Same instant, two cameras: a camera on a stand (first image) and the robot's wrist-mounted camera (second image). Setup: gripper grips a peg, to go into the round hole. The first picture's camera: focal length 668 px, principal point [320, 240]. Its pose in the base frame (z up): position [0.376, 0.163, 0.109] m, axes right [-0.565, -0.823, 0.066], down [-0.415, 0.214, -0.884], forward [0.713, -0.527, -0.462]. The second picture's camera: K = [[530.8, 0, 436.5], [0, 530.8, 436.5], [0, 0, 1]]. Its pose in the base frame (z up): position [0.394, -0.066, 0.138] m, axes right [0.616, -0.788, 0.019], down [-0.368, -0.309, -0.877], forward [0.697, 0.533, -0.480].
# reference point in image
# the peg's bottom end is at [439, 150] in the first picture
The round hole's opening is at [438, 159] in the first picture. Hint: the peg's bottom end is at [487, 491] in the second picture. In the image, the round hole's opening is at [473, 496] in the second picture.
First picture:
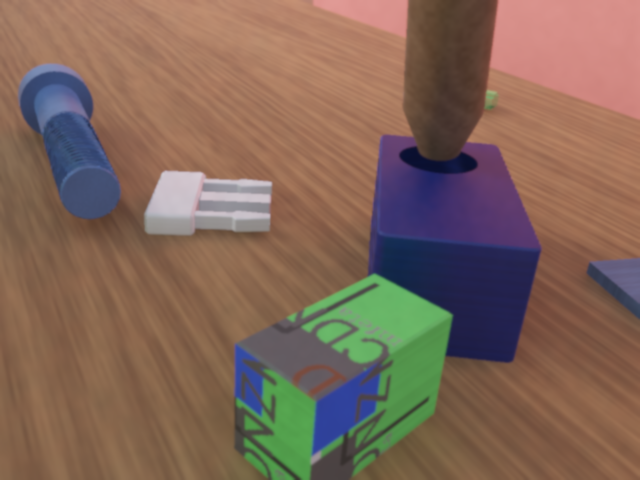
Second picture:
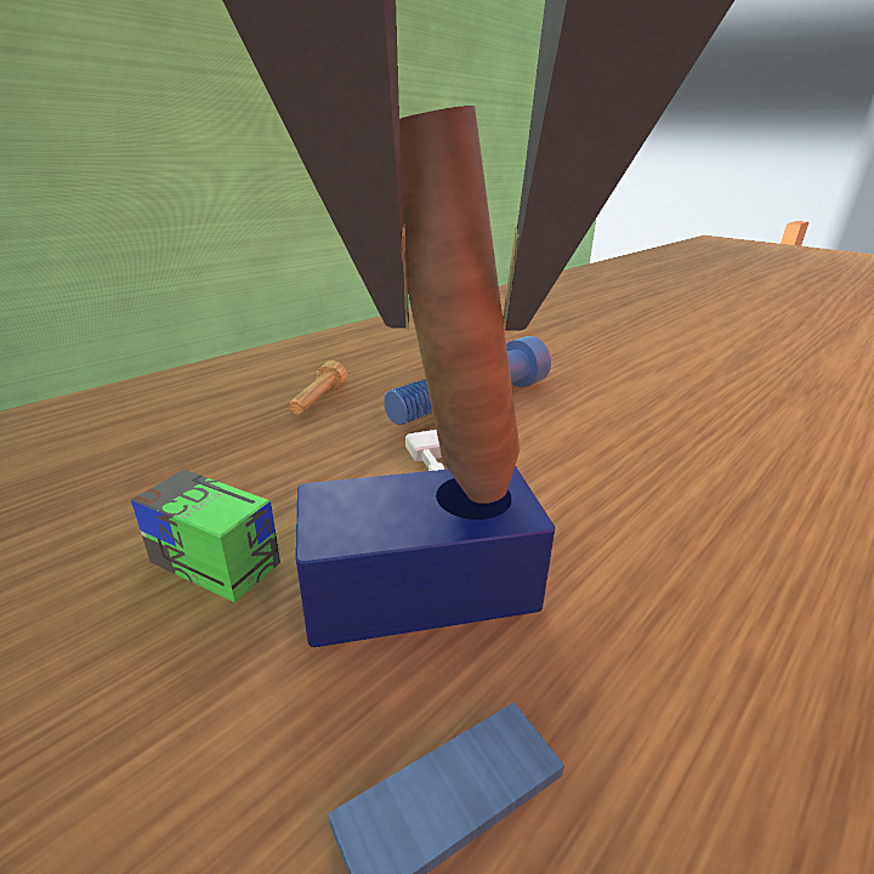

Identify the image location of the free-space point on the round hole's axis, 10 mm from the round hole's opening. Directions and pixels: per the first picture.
[442, 129]

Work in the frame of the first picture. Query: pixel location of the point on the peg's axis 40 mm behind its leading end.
[449, 30]

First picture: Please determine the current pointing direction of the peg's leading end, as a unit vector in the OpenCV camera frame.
[0.03, 0.79, 0.61]

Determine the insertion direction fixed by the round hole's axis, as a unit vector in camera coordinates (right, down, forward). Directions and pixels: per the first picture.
[-0.07, 0.88, 0.46]

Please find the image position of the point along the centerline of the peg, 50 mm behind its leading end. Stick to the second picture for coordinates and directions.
[463, 350]

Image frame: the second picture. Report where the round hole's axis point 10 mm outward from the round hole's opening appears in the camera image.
[475, 471]

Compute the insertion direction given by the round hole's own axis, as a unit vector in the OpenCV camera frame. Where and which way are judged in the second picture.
[-0.02, 0.88, 0.48]

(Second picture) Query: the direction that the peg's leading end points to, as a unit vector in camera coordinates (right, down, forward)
[0.18, 0.88, 0.44]

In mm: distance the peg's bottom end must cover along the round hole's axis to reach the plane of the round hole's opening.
1.5 mm

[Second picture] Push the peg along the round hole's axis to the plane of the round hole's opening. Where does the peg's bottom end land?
[486, 495]

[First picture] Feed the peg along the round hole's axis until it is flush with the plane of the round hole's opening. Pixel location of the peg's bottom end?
[438, 154]

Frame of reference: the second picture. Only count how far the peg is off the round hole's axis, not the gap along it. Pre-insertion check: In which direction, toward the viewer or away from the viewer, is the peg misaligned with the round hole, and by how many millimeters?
Away from the viewer, 1.0 mm

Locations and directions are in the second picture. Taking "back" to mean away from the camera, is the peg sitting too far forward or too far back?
too far back

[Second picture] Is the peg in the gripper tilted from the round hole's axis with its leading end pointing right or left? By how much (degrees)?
Right, 12 degrees

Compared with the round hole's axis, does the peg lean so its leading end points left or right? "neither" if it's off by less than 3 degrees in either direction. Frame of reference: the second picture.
Right

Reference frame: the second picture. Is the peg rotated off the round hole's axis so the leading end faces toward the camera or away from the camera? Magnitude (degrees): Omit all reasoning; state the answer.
Toward, 1 degree

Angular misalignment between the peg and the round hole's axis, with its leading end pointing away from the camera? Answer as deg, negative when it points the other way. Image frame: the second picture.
-1
